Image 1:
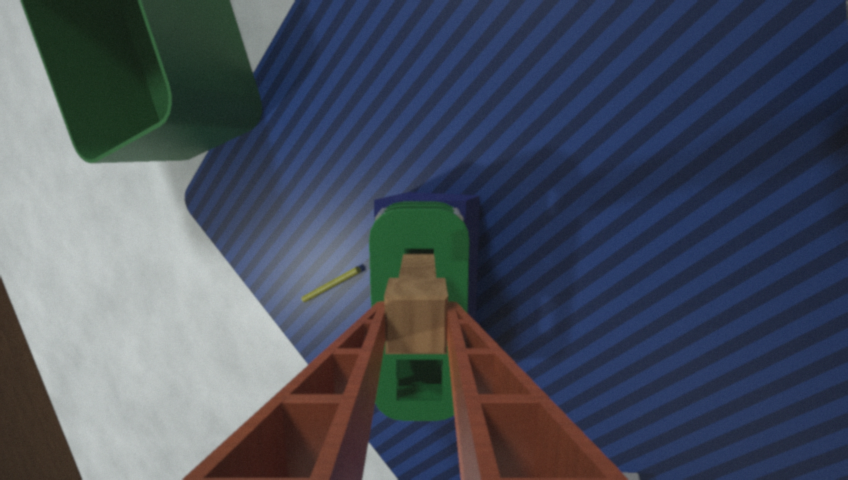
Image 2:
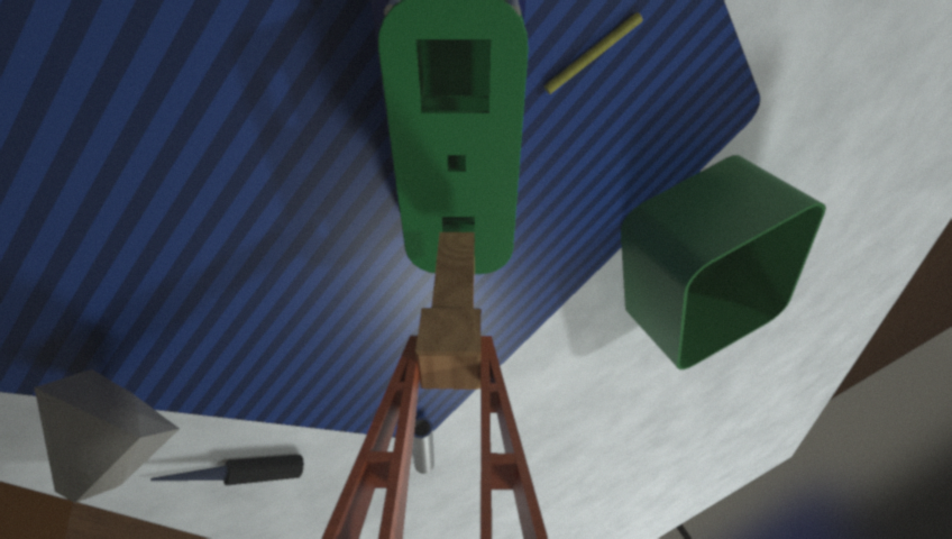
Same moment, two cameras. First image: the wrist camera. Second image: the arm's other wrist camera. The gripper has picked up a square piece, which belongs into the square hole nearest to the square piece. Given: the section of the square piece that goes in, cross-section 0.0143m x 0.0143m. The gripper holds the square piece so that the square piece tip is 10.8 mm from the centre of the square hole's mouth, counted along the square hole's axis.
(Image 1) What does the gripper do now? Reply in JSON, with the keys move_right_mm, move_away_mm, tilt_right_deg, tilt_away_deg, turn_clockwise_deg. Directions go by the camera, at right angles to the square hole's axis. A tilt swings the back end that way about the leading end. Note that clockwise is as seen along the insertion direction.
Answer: {"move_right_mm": 0.1, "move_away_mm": 0.0, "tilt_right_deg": 0, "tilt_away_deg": 0, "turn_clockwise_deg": 0}
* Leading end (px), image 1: (418, 269)
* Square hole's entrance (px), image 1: (419, 262)
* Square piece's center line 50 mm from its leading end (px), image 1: (416, 309)
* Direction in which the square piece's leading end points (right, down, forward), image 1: [0.00, -0.22, 0.98]
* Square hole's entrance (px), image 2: (458, 230)
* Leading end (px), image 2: (457, 245)
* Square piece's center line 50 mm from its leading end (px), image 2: (451, 339)
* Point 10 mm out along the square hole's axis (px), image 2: (457, 244)
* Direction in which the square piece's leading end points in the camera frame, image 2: [0.01, -0.67, 0.74]
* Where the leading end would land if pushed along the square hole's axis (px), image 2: (458, 230)
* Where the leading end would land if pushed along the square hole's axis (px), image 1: (419, 262)
